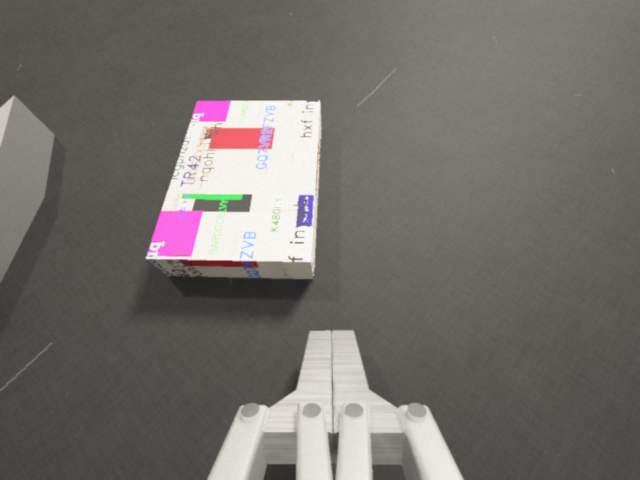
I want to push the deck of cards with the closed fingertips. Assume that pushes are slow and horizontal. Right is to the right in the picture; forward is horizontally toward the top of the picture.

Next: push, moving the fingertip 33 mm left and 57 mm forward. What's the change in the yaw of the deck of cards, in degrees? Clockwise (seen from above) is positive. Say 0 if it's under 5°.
0

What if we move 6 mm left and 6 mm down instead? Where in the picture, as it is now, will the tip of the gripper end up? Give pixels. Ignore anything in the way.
(317, 345)

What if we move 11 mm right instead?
(361, 342)

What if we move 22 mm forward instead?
(330, 286)
